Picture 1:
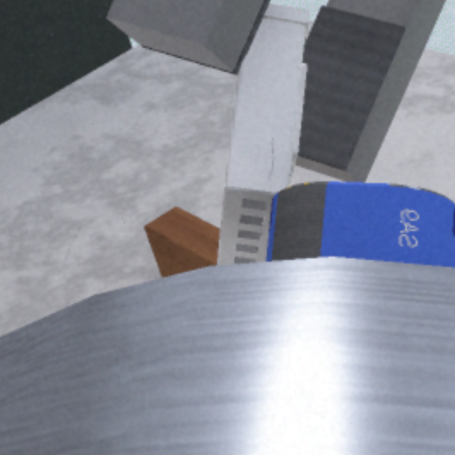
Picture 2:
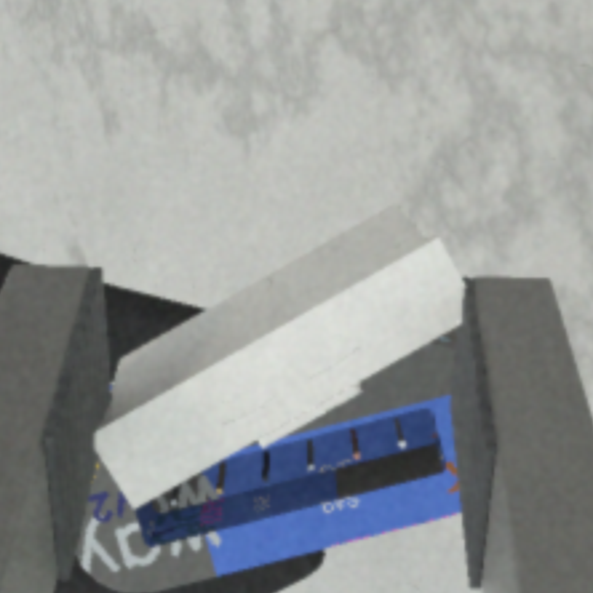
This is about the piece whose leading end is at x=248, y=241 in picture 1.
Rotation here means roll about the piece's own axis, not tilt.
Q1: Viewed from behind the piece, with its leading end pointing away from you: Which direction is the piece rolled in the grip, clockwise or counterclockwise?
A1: counterclockwise
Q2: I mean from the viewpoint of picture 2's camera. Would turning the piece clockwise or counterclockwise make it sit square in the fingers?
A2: clockwise
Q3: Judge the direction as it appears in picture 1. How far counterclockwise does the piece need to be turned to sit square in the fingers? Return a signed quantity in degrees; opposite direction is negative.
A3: +31
